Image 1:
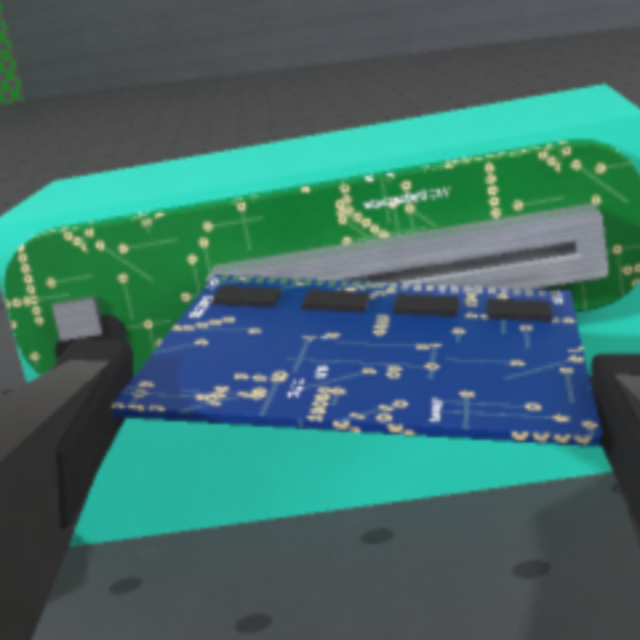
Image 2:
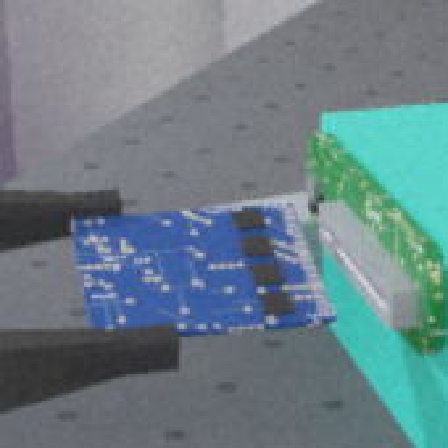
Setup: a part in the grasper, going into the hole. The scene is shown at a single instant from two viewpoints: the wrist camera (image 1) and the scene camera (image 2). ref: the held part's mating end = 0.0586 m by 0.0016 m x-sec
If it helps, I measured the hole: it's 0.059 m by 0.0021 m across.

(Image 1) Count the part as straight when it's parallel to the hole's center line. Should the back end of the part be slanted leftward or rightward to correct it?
It should be slanted rightward.
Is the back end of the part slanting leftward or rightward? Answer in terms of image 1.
It slants leftward.
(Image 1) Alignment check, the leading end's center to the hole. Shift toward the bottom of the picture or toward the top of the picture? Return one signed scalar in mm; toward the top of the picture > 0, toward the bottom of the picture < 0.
-0.7
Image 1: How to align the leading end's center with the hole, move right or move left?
right
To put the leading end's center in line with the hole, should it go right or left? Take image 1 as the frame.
right
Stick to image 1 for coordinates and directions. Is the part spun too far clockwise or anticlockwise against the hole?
clockwise
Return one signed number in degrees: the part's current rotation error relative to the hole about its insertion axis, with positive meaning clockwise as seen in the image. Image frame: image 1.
11.3
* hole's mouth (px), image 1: [405, 275]
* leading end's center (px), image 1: [389, 287]
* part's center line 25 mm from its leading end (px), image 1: [376, 332]
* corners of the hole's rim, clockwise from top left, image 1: [240, 296], [573, 243], [575, 254], [242, 307]
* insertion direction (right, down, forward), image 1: [0.07, -0.32, 0.94]
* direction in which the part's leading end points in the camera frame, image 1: [0.13, -0.33, 0.93]
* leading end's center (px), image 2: [313, 260]
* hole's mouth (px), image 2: [352, 263]
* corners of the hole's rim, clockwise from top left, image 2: [323, 223], [384, 299], [384, 306], [323, 230]
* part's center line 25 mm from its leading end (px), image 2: [220, 267]
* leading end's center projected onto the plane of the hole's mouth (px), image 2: [350, 256]
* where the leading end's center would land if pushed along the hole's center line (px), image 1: [390, 271]
